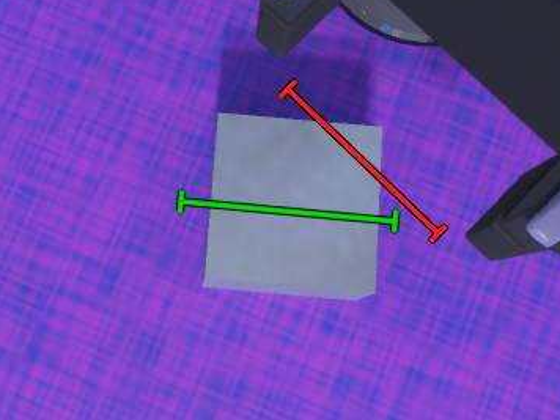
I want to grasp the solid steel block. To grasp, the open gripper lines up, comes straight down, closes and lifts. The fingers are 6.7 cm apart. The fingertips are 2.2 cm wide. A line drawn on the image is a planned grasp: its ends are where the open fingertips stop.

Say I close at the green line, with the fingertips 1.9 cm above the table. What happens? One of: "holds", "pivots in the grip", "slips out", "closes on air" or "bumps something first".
holds
